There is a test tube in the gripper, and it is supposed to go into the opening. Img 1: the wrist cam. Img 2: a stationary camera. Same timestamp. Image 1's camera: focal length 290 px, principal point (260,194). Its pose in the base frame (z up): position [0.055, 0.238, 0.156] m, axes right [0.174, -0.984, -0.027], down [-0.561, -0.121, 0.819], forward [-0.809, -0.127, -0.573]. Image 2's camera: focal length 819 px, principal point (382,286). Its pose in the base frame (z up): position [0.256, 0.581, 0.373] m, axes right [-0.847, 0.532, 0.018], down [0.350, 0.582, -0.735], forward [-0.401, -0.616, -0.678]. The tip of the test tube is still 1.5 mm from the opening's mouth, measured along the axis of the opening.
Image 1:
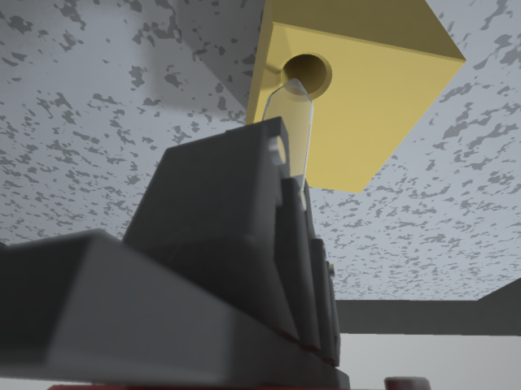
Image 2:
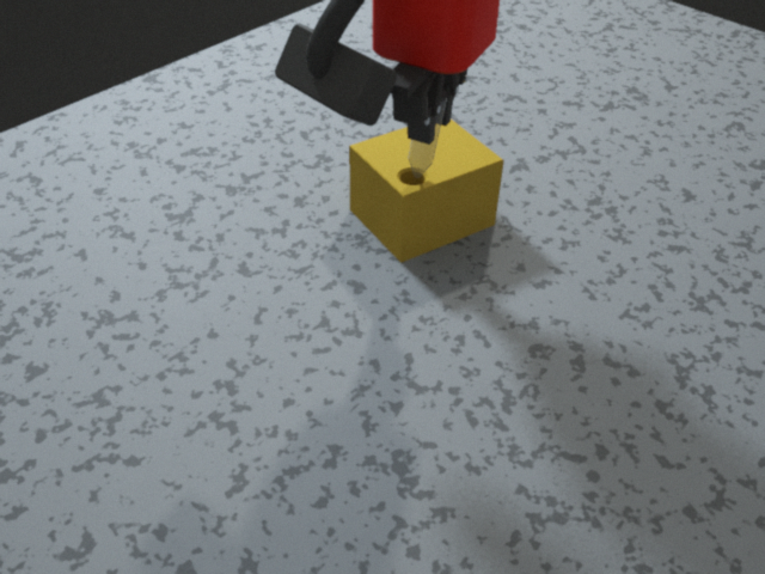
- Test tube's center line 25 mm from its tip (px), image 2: (423,147)
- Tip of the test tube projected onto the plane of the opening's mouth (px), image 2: (417,177)
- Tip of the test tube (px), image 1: (294,83)
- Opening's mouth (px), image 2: (412,176)
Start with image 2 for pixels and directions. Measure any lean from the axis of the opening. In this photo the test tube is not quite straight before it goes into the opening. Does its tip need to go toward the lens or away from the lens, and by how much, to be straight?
Toward the lens, 7°
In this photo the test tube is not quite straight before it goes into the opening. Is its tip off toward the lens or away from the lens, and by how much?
Away from the lens, 7°
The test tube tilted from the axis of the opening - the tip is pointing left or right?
Left
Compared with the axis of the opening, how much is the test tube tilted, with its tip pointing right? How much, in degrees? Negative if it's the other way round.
-6
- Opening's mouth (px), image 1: (303,78)
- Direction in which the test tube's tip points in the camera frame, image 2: [-0.12, 0.64, 0.76]
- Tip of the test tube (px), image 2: (417,176)
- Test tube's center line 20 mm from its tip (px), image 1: (287,117)
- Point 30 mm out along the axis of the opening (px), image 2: (414,137)
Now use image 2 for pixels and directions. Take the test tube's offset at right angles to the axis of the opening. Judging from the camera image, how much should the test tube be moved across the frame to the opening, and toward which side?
3 mm toward the left
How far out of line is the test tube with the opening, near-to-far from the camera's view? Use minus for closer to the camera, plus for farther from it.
-2 mm
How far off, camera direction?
2 mm too close to the camera.
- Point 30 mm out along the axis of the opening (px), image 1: (309,134)
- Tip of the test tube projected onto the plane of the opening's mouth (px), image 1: (294,81)
